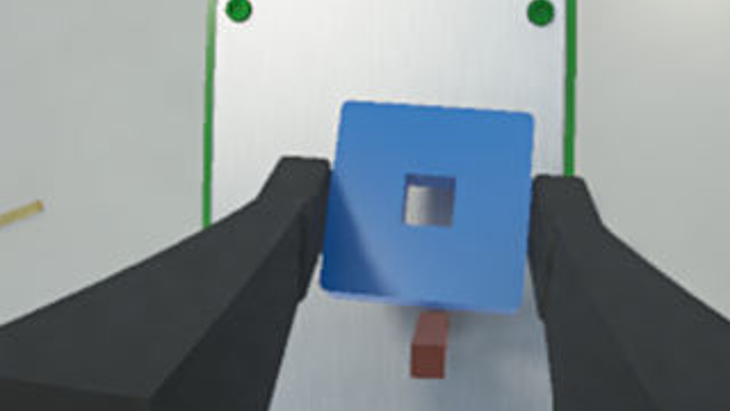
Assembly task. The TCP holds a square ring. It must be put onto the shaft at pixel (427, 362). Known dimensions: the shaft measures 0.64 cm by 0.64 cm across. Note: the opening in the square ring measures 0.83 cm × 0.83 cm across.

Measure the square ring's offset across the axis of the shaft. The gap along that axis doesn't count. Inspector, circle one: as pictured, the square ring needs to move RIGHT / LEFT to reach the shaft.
Left
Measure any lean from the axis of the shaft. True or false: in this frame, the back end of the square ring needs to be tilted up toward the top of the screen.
False
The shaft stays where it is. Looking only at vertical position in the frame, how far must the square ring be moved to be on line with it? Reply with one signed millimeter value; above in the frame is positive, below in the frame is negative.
-28.0 mm
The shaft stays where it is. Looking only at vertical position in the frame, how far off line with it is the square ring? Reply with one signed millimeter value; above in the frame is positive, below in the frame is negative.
+28.0 mm
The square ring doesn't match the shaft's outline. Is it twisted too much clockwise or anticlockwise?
clockwise
